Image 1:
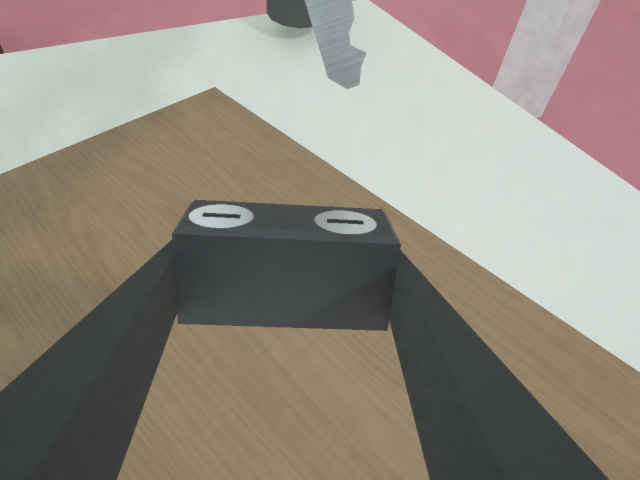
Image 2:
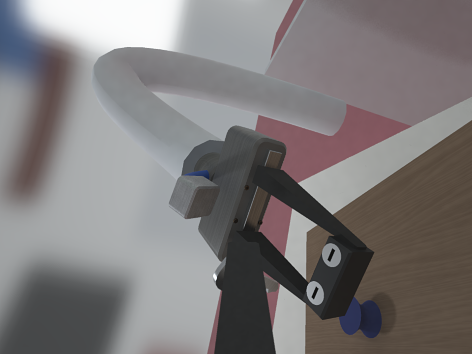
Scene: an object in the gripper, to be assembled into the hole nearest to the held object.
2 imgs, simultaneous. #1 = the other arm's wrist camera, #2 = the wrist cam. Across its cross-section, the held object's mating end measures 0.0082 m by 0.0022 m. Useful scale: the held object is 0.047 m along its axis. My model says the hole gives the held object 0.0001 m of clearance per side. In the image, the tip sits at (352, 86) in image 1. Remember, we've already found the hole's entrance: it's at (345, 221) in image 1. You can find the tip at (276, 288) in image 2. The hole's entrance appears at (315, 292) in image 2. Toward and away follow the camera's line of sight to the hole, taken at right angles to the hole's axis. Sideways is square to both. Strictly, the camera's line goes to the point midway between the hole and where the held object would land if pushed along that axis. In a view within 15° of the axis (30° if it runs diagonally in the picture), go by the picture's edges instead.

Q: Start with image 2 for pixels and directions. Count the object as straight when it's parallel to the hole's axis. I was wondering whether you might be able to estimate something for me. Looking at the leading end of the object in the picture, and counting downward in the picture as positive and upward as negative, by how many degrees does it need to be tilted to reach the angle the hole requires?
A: -16°

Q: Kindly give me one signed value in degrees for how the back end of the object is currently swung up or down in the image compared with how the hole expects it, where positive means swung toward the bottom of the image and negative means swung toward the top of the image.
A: -16°

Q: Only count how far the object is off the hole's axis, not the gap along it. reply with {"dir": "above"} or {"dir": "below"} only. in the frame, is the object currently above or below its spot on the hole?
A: {"dir": "above"}

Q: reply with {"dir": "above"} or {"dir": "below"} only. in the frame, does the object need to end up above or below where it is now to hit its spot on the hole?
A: {"dir": "below"}

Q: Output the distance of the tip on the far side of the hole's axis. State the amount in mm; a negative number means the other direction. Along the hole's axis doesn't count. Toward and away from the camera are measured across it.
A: 3

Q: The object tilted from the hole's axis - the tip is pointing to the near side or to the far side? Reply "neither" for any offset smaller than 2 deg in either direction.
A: Far side

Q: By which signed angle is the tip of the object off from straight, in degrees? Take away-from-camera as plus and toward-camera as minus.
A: +14°

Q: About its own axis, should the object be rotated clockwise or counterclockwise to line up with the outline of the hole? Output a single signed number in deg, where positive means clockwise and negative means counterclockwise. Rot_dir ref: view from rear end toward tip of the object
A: -3

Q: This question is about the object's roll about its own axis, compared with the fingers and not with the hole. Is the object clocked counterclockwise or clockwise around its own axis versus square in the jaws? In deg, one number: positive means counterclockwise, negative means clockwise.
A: 2
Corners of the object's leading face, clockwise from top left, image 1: (346, 87), (358, 83), (359, 85), (347, 89)
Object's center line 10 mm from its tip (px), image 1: (337, 32)
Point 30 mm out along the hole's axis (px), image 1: (359, 84)
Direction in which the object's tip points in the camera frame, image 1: [0.30, 0.86, 0.42]
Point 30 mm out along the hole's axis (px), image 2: (280, 297)
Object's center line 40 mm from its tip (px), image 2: (231, 269)
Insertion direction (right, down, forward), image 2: [0.83, 0.14, 0.54]
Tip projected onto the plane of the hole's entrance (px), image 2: (310, 285)
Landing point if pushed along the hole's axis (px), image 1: (339, 230)

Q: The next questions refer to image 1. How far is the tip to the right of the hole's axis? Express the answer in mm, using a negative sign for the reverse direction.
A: -1

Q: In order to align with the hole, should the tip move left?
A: No
